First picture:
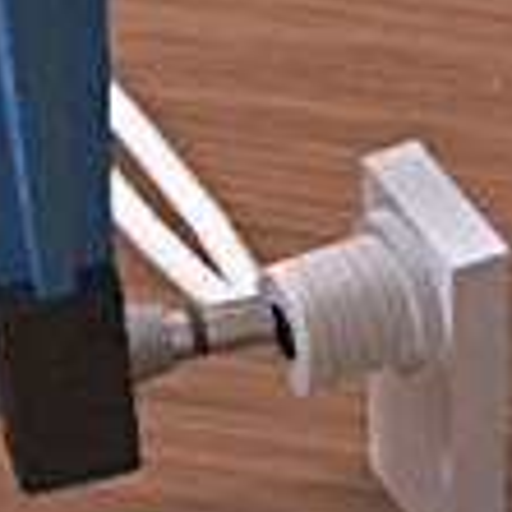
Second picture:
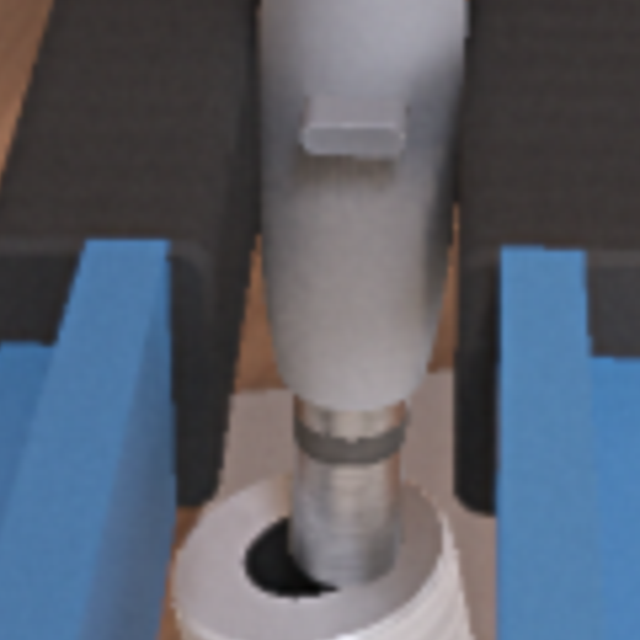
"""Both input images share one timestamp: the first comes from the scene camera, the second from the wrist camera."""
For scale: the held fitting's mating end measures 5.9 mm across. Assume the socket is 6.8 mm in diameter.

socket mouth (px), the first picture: [283, 332]
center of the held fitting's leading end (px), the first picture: [269, 317]
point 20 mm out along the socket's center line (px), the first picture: [124, 386]
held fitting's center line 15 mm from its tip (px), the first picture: [143, 342]
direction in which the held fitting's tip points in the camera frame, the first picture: [0.97, -0.21, 0.12]
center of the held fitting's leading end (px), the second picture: [345, 551]
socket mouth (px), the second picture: [309, 553]
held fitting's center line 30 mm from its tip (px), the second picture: [361, 69]
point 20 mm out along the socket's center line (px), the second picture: [243, 247]
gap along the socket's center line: 0.7 mm
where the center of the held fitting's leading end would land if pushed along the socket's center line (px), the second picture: [347, 561]
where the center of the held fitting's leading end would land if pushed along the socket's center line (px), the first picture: [274, 315]
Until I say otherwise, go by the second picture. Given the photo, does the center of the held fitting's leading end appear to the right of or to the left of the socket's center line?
right
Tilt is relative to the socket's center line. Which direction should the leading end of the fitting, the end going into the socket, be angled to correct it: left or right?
right
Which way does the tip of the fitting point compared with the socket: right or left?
Left
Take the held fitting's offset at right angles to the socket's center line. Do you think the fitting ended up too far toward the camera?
Yes
